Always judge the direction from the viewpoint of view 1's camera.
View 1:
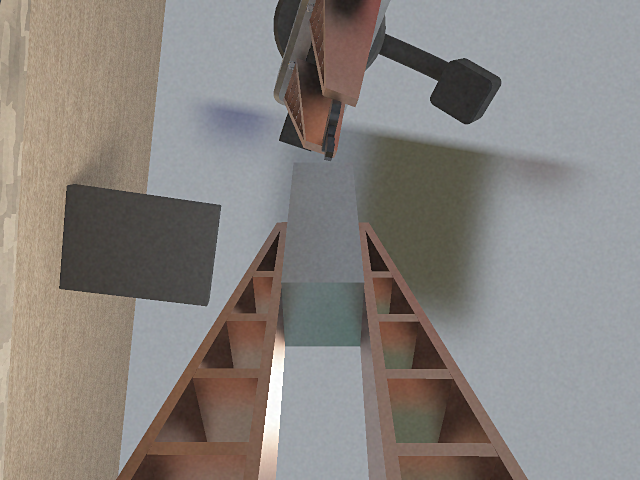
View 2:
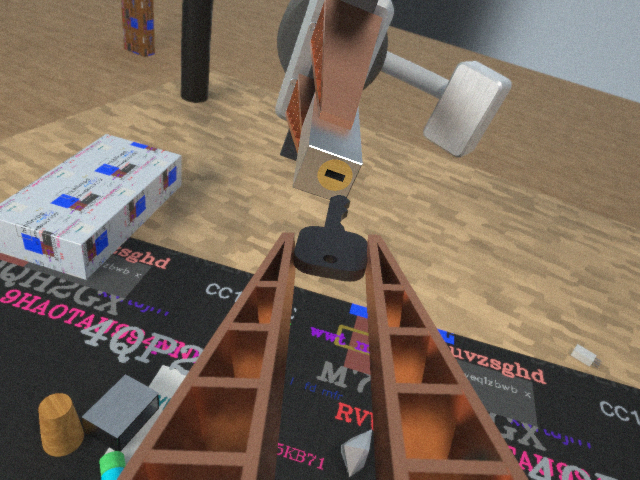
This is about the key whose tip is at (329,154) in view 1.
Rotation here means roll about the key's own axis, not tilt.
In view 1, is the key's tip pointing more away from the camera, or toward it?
toward

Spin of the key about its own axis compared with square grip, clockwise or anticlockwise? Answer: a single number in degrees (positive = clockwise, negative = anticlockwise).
-8

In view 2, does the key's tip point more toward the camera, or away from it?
away
